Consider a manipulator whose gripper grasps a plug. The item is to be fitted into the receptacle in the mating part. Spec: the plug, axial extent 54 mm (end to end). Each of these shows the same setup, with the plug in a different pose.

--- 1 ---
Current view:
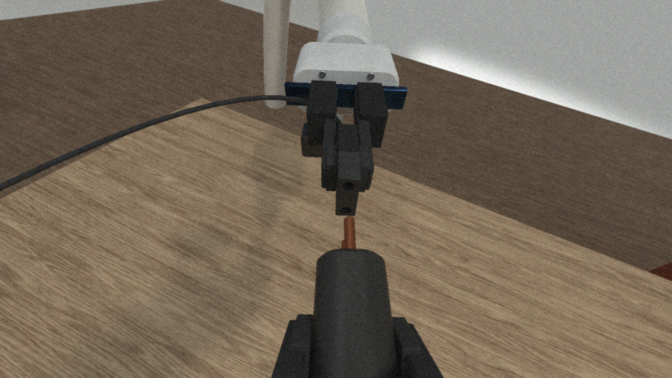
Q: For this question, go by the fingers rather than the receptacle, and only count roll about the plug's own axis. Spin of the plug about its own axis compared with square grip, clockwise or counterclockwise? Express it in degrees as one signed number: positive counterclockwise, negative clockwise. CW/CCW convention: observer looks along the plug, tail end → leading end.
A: 0

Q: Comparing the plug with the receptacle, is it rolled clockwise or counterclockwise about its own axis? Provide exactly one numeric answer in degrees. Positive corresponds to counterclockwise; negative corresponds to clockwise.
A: 0

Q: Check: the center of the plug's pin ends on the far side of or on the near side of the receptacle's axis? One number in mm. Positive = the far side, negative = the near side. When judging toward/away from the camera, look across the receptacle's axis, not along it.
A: +0.1

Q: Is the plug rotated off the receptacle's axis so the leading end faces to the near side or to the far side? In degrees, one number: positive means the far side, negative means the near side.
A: 0
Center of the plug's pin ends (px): [347, 230]
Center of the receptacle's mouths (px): [347, 199]
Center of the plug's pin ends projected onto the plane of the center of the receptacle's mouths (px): [347, 199]

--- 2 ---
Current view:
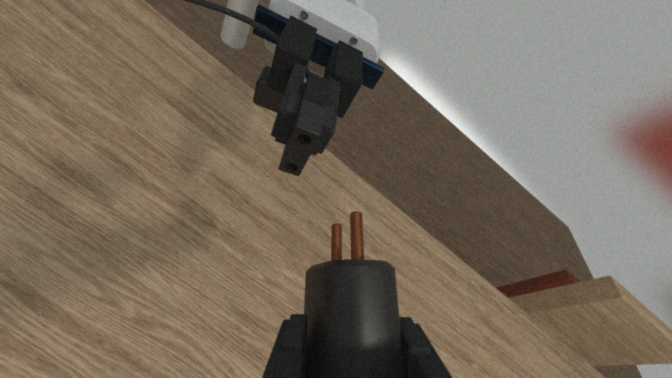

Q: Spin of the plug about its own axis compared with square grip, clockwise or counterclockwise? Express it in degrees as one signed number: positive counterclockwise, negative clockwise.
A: -20

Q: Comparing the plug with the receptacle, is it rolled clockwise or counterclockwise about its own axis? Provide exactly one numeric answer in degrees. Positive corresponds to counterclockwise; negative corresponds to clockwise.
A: +2

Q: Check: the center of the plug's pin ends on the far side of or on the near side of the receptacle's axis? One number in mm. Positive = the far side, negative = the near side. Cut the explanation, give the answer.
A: +5.4

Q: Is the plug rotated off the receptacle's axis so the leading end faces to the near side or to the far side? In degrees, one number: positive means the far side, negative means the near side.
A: -14
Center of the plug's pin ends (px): [345, 219]
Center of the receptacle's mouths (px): [297, 154]
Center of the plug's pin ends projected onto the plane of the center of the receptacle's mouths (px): [348, 170]

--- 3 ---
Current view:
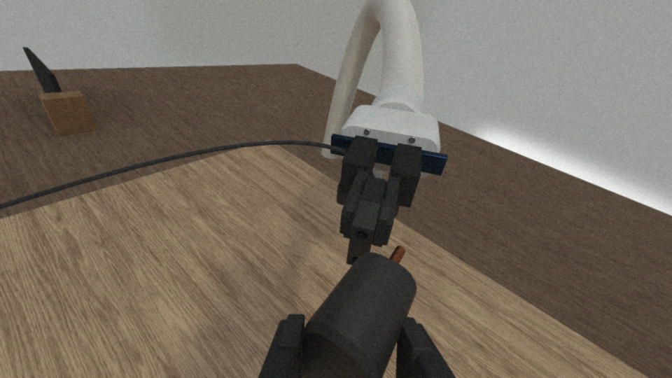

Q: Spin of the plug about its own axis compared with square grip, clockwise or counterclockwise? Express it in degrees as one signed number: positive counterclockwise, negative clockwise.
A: -6

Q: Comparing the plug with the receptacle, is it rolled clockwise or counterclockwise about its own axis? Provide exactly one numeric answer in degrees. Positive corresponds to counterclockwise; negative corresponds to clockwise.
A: 0

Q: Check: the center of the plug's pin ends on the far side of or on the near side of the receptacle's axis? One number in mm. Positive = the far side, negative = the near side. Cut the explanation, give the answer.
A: +2.1

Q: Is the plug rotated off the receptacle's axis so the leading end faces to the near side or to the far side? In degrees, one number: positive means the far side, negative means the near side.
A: +9
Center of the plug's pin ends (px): [395, 264]
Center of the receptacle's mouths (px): [359, 248]
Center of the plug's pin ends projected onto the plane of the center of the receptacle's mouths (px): [396, 261]

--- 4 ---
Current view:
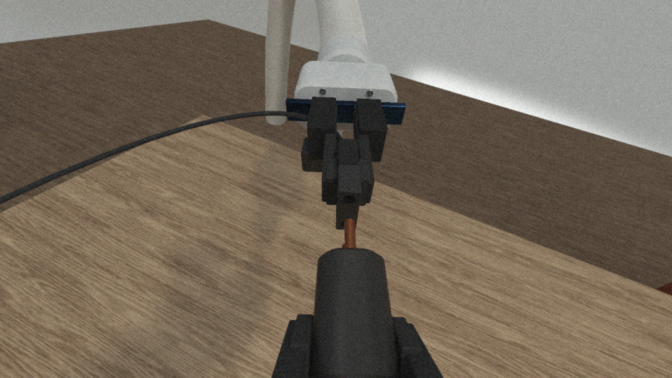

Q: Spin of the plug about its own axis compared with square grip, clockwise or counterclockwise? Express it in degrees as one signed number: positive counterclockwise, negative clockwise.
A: 0

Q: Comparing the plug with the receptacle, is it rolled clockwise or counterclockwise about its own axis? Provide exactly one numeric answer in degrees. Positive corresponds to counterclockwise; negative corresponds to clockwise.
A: 0

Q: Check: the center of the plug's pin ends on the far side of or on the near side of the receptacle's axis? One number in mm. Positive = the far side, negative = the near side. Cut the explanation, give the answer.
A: 0.0

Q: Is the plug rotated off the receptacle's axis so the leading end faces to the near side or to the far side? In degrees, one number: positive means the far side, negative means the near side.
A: 0
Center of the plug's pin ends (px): [348, 233]
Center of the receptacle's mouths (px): [347, 212]
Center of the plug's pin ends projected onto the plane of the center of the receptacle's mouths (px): [347, 212]

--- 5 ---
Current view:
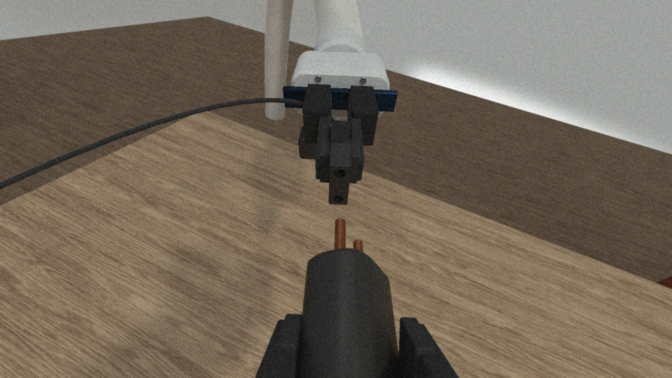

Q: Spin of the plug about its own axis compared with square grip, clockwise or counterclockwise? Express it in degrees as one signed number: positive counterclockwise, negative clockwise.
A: +28

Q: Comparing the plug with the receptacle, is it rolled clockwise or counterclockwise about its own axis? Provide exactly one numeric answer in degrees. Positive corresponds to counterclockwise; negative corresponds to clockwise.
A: +28

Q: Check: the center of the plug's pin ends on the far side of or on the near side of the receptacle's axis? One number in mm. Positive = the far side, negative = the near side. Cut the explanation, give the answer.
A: +0.2

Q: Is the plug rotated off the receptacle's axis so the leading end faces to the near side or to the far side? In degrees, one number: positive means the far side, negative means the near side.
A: -2
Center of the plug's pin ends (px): [349, 231]
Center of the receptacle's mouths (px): [339, 187]
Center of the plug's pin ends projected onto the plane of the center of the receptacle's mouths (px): [348, 187]

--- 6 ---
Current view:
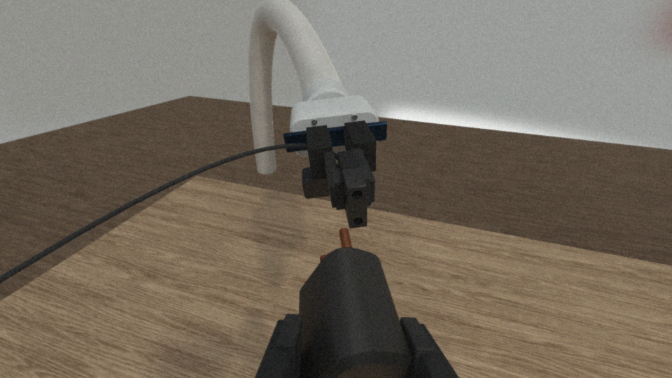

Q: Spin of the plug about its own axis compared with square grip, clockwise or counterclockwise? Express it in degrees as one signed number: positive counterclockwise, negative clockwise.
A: -27

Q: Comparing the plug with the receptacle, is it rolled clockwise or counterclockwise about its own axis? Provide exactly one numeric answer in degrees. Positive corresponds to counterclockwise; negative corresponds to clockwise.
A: -33

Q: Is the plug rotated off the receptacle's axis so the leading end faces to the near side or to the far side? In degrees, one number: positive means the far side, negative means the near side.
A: 0
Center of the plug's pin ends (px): [333, 244]
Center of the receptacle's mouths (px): [357, 208]
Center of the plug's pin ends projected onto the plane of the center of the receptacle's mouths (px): [328, 212]

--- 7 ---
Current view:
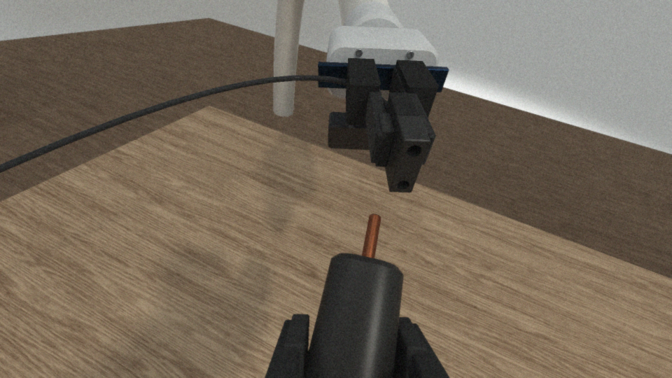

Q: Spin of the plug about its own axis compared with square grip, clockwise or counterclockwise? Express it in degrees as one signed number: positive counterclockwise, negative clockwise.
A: +8

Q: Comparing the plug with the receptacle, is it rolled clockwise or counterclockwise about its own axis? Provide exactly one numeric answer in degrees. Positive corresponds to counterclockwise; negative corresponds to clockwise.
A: +6

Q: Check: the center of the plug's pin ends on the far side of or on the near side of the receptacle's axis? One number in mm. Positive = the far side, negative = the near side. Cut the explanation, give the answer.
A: +7.7

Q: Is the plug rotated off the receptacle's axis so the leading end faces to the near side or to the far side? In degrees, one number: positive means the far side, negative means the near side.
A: -13
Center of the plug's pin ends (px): [374, 224]
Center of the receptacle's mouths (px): [408, 169]
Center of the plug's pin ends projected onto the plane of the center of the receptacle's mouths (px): [370, 188]

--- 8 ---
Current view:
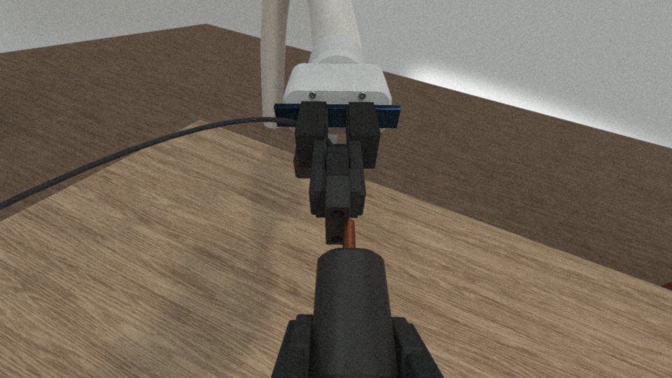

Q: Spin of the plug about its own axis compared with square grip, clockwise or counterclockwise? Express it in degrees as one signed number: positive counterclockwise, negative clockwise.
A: +1

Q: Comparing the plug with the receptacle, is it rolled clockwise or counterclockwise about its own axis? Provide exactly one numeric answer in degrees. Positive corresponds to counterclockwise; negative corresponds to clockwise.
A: 0

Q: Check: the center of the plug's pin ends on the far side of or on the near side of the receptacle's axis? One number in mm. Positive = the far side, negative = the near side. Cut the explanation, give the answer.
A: +2.8

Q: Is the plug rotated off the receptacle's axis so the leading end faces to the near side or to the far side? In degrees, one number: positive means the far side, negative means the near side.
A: 0
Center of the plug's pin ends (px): [348, 233]
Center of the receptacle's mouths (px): [337, 227]
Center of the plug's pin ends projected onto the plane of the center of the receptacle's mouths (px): [348, 231]
